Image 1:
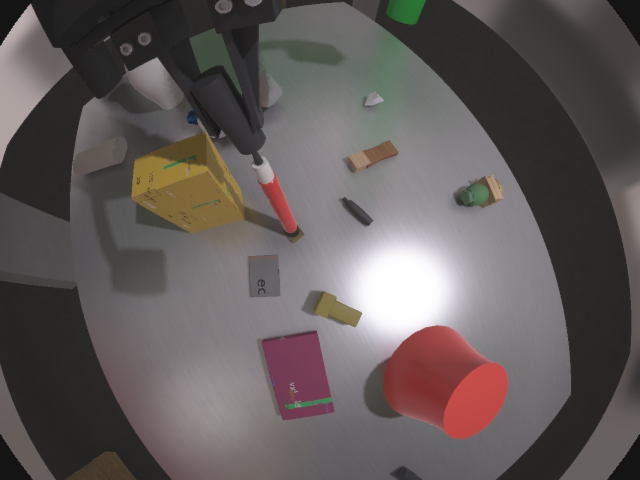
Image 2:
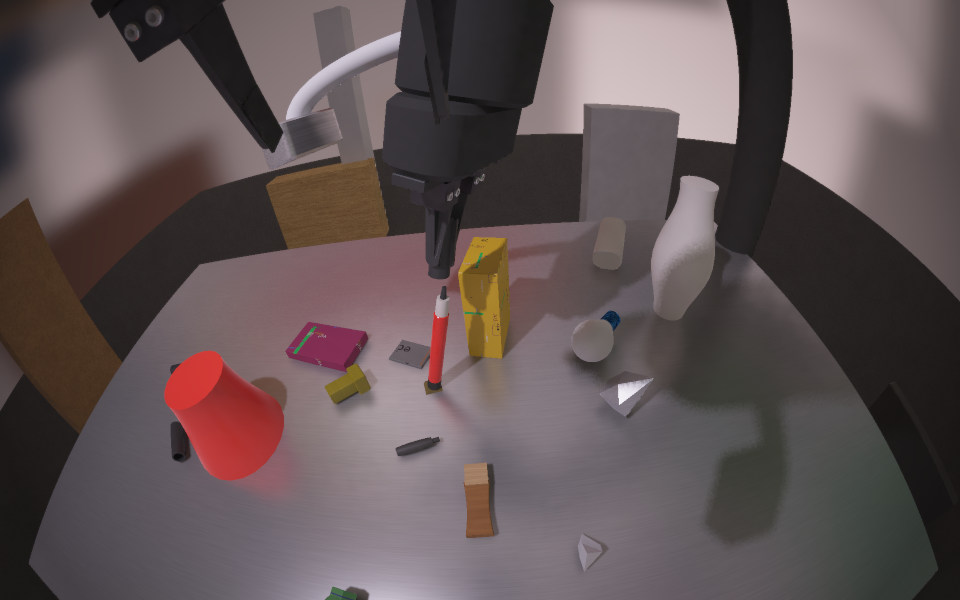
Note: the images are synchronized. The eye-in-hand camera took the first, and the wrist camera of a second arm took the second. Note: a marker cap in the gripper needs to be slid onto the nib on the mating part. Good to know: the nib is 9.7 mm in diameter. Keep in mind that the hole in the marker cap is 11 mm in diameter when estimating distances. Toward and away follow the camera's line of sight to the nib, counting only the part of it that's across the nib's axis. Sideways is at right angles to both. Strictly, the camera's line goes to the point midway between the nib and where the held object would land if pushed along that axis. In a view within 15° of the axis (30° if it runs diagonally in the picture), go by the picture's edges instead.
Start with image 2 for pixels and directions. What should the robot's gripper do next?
Swing the marker cap's tail end 7° toward the camera, pivoting on its leading end. Shift the marker cap 0.0046 m right and 0.0007 m away from the camera. Then push it straight on.
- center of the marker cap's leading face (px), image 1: [251, 143]
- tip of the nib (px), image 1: [254, 151]
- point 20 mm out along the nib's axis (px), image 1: [240, 122]
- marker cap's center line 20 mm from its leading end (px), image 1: [232, 114]
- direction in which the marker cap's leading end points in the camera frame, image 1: [0.20, 0.28, 0.94]
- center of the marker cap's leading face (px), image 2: [438, 275]
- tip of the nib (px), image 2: [444, 286]
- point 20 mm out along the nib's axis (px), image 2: [447, 261]
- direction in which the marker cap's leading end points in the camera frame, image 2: [-0.11, 0.88, 0.46]
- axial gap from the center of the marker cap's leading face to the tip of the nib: 0.0094 m
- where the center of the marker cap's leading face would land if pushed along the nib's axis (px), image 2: [437, 286]
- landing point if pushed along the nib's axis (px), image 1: [257, 155]
